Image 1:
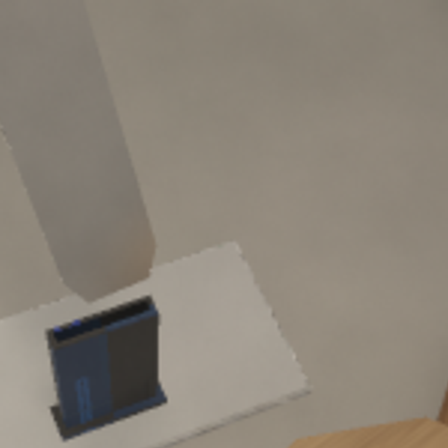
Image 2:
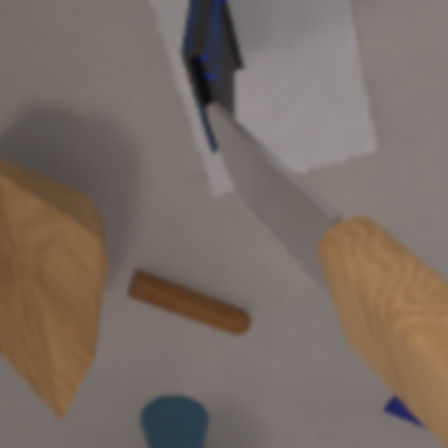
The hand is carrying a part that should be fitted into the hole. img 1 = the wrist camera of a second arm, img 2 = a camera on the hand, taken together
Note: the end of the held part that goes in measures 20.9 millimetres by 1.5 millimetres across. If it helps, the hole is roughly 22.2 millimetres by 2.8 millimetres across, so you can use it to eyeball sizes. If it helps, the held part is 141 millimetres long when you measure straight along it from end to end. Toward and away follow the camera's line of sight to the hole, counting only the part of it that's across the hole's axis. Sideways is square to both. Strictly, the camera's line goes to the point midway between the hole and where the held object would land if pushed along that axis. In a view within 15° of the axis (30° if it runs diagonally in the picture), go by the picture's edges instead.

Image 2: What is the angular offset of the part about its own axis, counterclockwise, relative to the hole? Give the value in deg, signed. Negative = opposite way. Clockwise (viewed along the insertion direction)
0
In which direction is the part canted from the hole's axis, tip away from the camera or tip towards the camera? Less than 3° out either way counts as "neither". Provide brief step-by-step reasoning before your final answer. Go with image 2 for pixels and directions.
Tip at [217, 139]
50 mm back along its center line: [301, 225]
If it were straight, that would be at [216, 291]
The difference has a component of 53.5 px towards the camera
At about 5.1 px/mm, that's 53.5 / 5.1 = 10.5 mm
Its tail end leans asin(10.5 / 50) = 12° that way, so its tip points away from the camera
Final answer: Away
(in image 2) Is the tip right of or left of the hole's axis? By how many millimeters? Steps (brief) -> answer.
Tip at [217, 139], hole at [207, 101]
Gap along the axis ≈ 9.3 mm
Pushed straight in, it lands at [217, 118]
Its miss has a component of 10.9 px right
Scale that way ≈ 4.53 px/mm
Offset = 10.9 / 4.53 = 2.4 mm
Final answer: Right, 2.4 mm
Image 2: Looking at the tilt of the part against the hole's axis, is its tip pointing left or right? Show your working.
Tip at [217, 139]
50 mm back along its center line: [301, 225]
If it were straight, that would be at [216, 291]
The difference has a component of 83.3 px right
At about 6.06 px/mm, that's 83.3 / 6.06 = 13.7 mm
Its tail end leans asin(13.7 / 50) = 16° that way, so its tip points left
Final answer: Left
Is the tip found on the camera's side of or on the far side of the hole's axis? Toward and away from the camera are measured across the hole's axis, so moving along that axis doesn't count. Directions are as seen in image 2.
Far side
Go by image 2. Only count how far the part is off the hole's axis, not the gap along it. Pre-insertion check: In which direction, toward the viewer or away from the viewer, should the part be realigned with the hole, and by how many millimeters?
Toward the viewer, 3.9 mm
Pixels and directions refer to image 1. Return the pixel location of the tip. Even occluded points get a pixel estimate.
[118, 289]
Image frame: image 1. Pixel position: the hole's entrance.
[102, 321]
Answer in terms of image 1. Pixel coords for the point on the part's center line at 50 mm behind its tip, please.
[50, 92]
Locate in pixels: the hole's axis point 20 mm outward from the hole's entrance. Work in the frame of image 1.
[98, 274]
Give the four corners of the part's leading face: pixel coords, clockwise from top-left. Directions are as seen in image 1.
[87, 301], [148, 275], [149, 277], [89, 303]
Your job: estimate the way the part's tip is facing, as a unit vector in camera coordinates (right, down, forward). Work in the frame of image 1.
[0.21, 0.65, 0.73]
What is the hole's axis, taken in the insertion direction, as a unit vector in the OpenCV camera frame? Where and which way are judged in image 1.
[-0.03, 0.44, 0.90]
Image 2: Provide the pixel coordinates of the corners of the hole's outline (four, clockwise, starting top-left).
[187, 57], [200, 53], [227, 143], [215, 147]
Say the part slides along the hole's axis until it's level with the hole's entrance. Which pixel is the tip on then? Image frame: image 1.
[119, 311]
